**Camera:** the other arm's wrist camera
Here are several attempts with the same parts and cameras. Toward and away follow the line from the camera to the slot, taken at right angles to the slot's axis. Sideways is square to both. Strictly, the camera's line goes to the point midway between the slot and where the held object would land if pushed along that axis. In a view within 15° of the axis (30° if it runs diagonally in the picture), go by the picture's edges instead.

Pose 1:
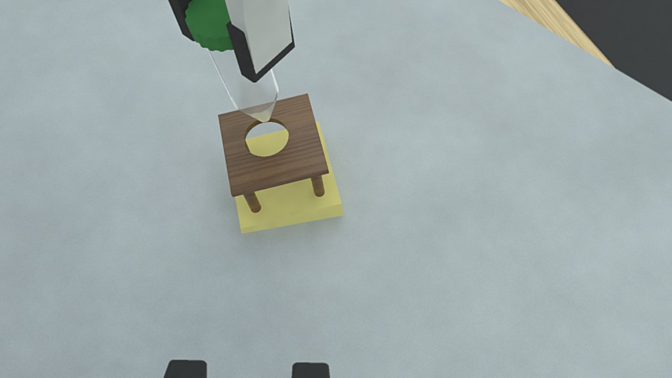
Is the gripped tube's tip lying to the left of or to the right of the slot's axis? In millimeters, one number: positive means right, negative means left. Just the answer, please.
2.1

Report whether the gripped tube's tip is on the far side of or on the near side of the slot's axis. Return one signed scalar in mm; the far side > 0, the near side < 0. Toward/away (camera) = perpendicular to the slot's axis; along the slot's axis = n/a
6.4
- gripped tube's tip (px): (264, 117)
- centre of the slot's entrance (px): (265, 136)
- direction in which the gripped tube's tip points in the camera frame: [0.11, 0.44, 0.89]
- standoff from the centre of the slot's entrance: 4.7 mm

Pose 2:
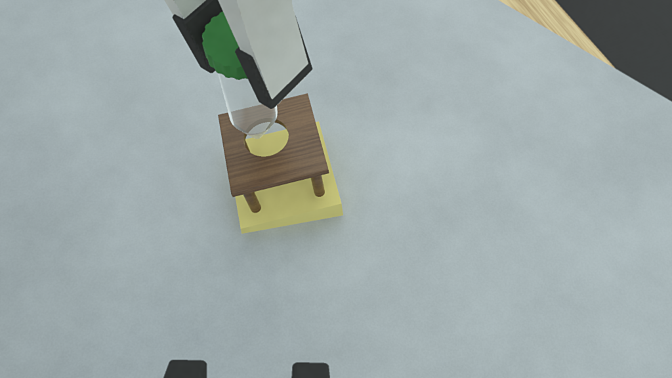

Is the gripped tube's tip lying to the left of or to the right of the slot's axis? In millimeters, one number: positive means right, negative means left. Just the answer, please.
-3.1
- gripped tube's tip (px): (257, 134)
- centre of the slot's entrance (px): (265, 136)
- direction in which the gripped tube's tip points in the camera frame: [-0.05, 0.40, 0.91]
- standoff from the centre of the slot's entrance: 2.8 mm

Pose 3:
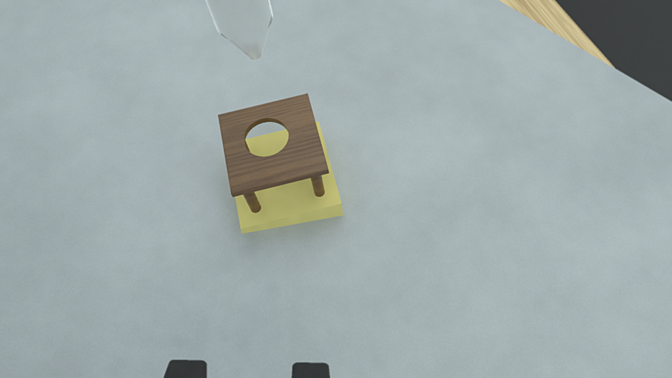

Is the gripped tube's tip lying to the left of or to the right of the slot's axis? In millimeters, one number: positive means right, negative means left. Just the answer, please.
5.9

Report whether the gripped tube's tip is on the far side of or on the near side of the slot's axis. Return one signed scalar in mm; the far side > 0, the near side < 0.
2.0
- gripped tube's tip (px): (255, 54)
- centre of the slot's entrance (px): (265, 136)
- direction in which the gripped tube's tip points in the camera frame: [0.08, 0.46, 0.89]
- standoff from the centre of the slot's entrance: 47.4 mm
